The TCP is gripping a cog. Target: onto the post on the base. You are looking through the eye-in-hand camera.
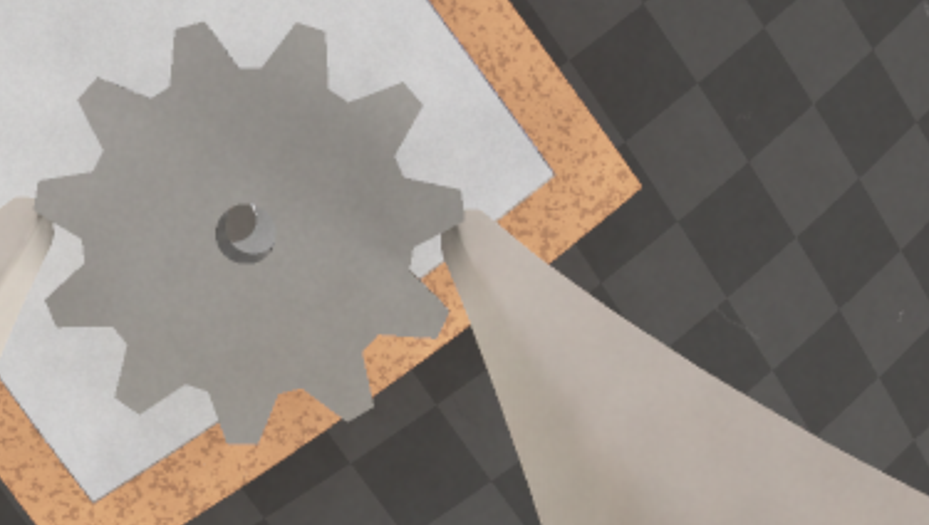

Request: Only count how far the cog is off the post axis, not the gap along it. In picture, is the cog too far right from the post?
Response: Yes
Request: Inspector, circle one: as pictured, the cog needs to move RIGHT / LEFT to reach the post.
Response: Left
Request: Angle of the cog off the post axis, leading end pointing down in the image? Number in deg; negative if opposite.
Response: 0
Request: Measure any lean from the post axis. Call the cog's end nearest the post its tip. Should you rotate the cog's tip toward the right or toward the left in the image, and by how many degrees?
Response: Toward the left, 4°
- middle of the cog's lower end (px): (253, 226)
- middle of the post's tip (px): (234, 220)
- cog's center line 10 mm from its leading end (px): (248, 231)
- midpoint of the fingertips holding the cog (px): (247, 227)
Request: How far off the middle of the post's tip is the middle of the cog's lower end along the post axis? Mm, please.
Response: Can't tell exactly when looking along the axis: probably 0 to 11 mm. A look from the side would settle it.
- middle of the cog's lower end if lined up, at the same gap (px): (233, 223)
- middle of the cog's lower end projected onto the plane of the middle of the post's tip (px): (253, 223)
